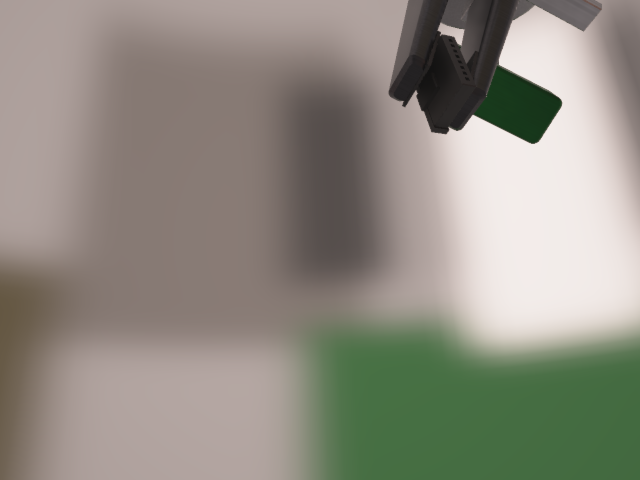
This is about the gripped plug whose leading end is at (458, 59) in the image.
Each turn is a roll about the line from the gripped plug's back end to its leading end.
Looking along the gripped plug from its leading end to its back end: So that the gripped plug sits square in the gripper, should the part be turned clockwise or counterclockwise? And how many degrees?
27° clockwise
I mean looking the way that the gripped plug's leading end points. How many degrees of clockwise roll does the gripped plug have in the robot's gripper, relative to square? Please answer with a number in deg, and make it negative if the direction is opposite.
27
